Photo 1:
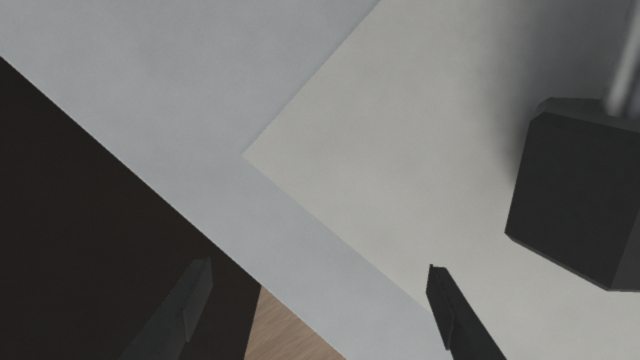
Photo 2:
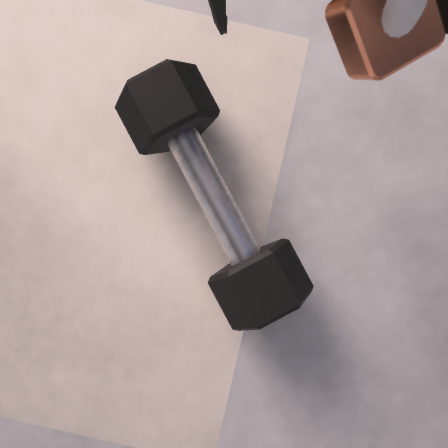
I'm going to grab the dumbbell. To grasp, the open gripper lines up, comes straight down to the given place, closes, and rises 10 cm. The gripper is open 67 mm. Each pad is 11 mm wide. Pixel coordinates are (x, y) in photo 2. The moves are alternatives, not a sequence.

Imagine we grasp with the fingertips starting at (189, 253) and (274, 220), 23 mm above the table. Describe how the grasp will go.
It swings in the fingers, since they grip too far from its center of mass.

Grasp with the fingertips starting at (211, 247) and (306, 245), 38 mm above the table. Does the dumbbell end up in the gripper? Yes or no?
No
